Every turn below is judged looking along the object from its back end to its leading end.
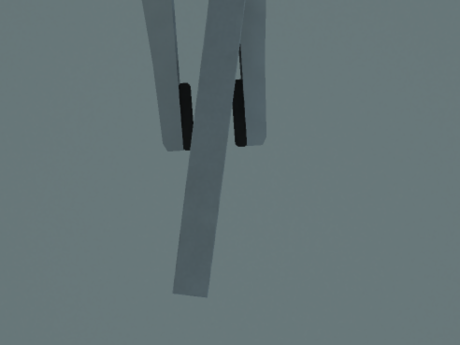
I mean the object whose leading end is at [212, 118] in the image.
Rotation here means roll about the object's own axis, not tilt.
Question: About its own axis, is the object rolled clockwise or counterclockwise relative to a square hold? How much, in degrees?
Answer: Counterclockwise, 11°
